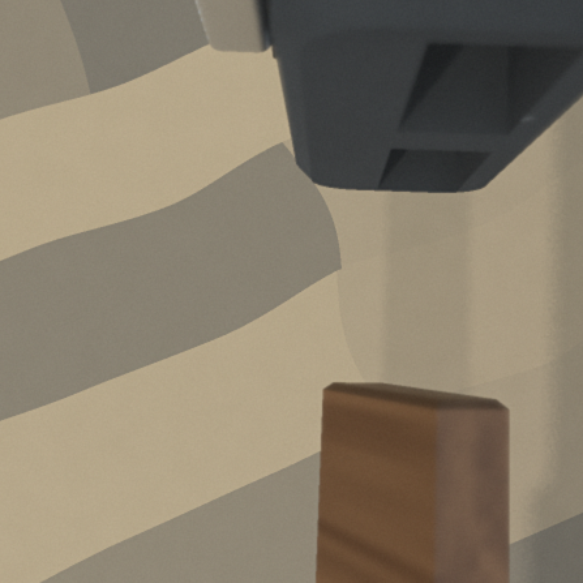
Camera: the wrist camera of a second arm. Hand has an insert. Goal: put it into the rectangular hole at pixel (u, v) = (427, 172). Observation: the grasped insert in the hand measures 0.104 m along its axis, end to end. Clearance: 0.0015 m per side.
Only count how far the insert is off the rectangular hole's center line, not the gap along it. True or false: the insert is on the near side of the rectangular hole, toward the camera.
True

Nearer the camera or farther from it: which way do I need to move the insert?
Farther from it.

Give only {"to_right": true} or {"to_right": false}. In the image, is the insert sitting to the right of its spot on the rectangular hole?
{"to_right": false}

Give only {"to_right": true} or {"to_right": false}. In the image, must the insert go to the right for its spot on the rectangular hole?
{"to_right": true}
